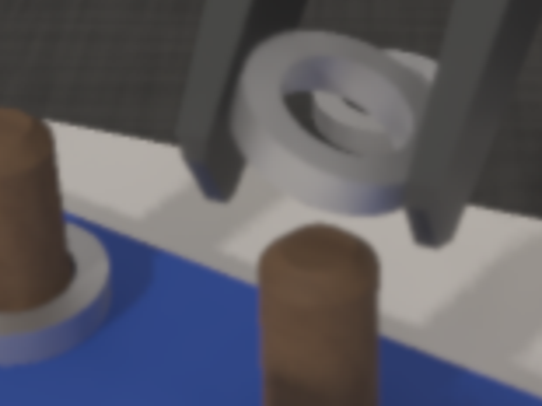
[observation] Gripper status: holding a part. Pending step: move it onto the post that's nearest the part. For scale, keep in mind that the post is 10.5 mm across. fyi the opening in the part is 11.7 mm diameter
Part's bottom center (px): (330, 139)
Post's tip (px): (318, 246)
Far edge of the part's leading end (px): (333, 71)
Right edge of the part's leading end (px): (428, 164)
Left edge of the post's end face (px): (280, 247)
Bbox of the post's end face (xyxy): [280, 223, 356, 271]
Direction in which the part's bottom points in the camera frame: [-0.35, 0.73, 0.59]
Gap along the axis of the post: 8 mm
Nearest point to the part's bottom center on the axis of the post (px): (317, 168)
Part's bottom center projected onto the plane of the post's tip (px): (331, 216)
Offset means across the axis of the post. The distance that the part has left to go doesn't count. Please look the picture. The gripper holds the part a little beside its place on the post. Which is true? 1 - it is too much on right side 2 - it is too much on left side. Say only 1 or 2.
1
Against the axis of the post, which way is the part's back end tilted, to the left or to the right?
Right
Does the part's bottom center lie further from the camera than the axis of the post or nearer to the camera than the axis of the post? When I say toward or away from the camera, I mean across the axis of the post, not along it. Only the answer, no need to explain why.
Further
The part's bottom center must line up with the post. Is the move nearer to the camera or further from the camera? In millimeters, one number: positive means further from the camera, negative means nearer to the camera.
-4
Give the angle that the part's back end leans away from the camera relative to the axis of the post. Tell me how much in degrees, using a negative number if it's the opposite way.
-7
